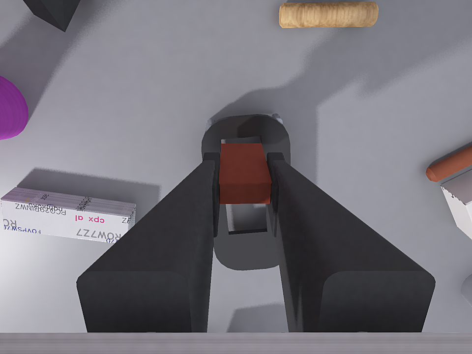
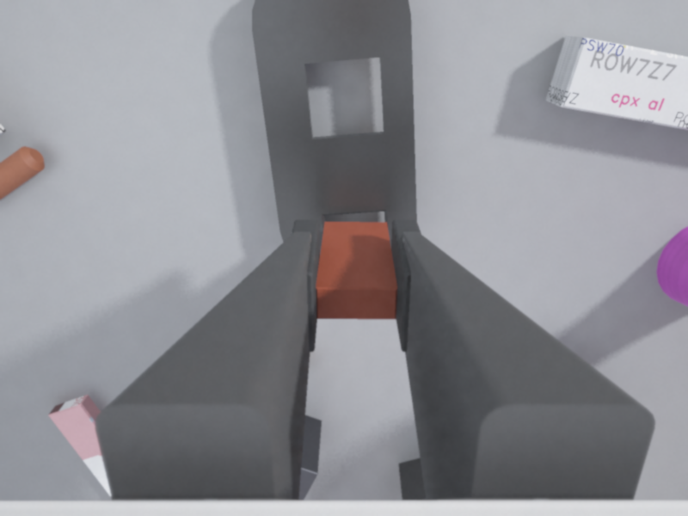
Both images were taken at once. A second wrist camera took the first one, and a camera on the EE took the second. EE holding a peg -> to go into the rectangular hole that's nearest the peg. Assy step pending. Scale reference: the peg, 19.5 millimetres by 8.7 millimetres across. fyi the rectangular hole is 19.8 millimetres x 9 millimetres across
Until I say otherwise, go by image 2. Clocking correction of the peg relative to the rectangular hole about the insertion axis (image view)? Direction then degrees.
CCW 5 deg
